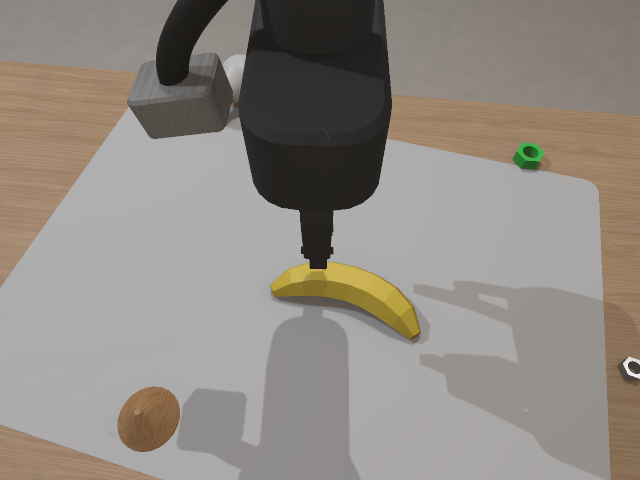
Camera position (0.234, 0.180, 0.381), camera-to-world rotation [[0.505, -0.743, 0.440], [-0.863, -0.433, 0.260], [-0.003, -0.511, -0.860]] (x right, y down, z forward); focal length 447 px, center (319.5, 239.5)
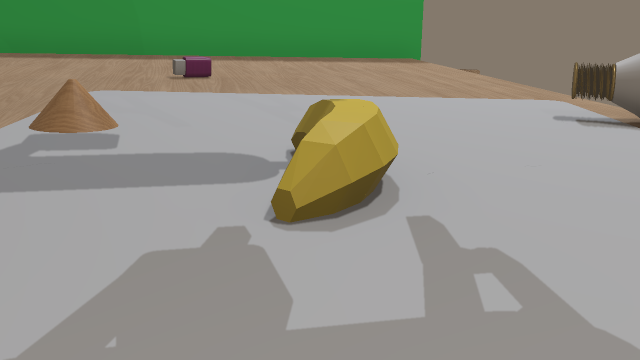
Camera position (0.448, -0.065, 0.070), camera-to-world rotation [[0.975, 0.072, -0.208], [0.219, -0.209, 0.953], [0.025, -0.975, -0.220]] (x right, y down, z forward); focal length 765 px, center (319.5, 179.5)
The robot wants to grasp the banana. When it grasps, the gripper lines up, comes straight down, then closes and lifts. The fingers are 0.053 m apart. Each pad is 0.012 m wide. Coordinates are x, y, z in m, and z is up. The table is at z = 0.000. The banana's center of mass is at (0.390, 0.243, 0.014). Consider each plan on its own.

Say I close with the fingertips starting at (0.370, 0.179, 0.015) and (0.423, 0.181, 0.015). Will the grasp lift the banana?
No.

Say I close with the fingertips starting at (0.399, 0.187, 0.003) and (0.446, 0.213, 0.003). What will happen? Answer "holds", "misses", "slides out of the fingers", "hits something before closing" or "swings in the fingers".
hits something before closing

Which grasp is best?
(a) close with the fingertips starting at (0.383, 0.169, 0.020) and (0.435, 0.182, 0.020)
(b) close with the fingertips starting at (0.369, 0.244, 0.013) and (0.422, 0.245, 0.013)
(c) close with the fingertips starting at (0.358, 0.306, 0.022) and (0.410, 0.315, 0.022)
(b)

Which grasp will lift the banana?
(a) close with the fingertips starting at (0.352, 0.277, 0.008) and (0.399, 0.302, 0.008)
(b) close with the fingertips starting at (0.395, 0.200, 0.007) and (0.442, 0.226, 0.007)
(a)
